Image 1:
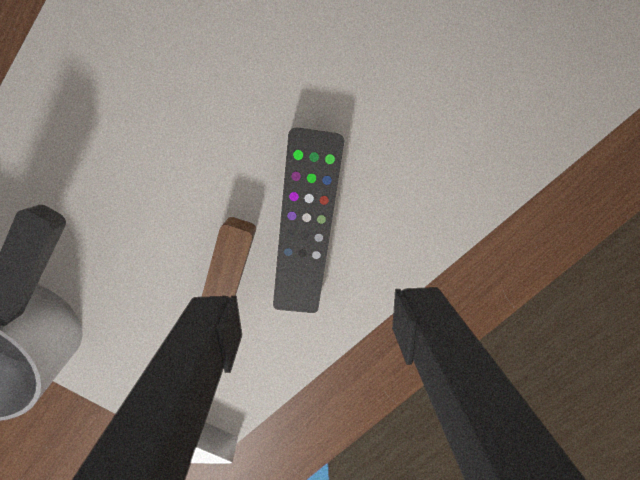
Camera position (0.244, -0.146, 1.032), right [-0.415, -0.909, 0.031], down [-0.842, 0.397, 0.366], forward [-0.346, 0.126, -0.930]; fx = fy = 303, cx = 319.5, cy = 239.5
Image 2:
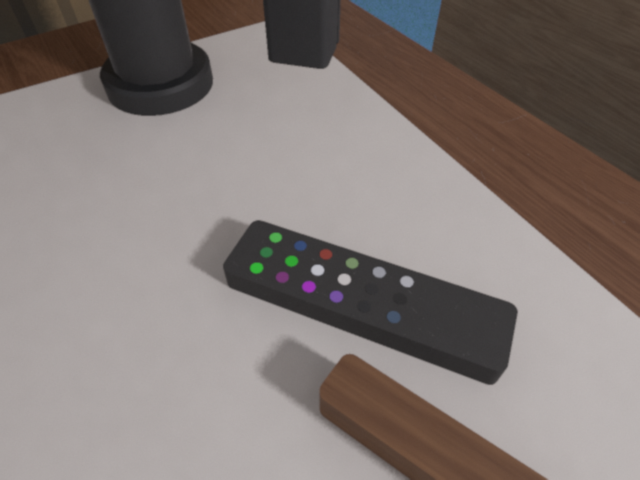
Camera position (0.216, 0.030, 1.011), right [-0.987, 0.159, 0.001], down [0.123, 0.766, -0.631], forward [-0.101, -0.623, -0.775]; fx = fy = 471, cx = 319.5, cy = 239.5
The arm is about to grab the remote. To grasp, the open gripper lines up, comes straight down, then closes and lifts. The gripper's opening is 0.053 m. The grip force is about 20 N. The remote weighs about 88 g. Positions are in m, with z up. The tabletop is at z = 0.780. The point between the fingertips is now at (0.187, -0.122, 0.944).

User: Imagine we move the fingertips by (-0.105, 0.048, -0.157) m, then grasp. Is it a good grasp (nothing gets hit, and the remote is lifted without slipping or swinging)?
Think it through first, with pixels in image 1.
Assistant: Open fingertips: (286, 319) and (340, 316)
Their height above the table: 0.007 m
Way in: clear.
Between the pads: nothing. They close 0.004 m to the side of it.
Answer: No

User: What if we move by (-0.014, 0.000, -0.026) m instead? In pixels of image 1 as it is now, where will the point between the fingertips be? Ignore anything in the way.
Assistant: (329, 302)

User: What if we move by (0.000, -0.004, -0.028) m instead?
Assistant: (324, 270)

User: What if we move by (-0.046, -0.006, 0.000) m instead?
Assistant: (378, 394)

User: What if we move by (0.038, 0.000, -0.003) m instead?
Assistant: (266, 214)

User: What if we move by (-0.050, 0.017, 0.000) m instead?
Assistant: (330, 420)

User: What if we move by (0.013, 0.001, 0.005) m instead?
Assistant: (297, 290)

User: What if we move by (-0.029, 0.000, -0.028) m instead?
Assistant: (341, 323)
